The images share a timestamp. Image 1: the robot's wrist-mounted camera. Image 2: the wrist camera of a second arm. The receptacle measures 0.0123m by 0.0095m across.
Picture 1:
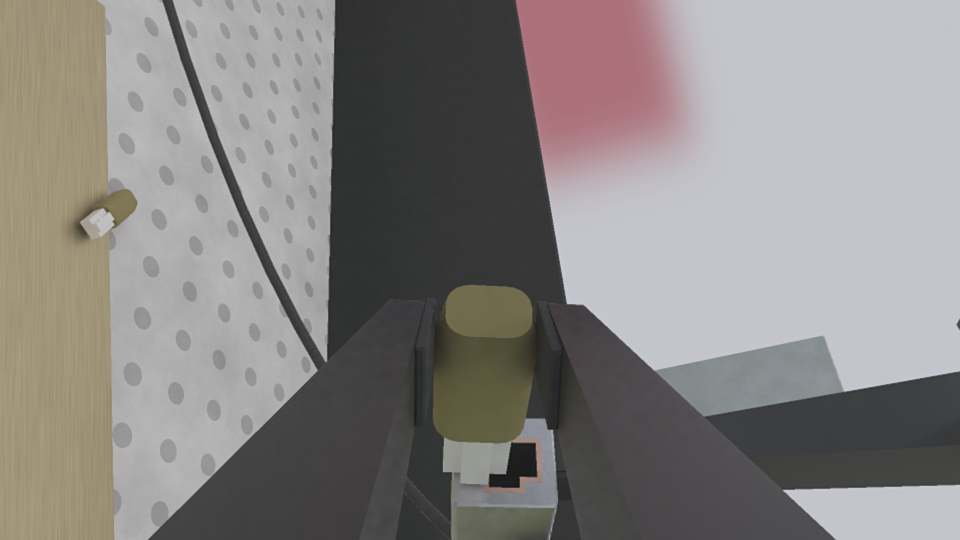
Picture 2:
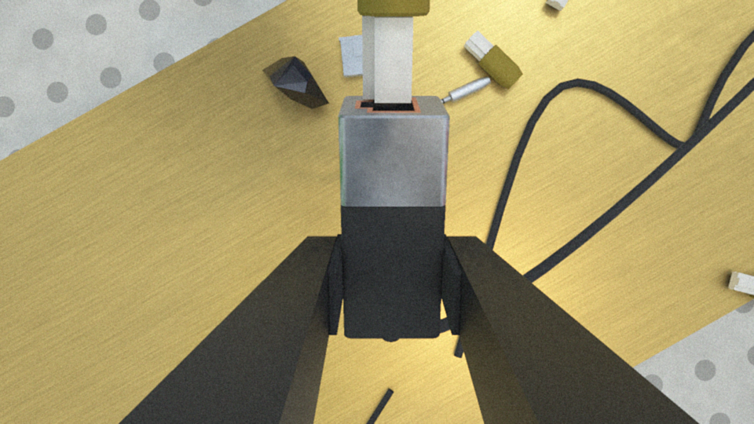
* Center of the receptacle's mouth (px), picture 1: [504, 459]
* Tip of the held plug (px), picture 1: [474, 457]
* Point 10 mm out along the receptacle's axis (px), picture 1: [506, 430]
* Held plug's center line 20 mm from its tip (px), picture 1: [480, 395]
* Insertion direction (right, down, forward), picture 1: [-0.03, 0.70, 0.71]
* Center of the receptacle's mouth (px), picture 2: [392, 104]
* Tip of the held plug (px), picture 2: [392, 97]
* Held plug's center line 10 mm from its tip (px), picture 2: [392, 42]
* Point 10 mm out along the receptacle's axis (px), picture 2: [393, 47]
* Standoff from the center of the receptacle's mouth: 0.3 mm
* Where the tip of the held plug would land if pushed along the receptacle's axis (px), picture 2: [392, 99]
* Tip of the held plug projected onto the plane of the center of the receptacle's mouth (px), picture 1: [474, 458]

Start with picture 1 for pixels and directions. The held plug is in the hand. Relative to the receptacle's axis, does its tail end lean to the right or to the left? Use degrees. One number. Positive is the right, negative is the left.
2

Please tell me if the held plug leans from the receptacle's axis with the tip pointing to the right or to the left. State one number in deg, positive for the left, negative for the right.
2

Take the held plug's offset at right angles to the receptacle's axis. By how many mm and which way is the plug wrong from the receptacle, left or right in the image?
5.6 mm left

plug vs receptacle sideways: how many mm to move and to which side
5.6 mm, right

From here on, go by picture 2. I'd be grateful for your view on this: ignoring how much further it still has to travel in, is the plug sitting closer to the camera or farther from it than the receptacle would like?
farther

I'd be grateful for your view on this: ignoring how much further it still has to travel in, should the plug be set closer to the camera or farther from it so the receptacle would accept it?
closer

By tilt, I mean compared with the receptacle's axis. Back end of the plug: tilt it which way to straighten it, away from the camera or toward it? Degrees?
Away from the camera, 2°

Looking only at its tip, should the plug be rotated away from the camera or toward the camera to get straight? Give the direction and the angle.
Toward the camera, 2°

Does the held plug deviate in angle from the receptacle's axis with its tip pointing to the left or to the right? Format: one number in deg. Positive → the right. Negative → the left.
0
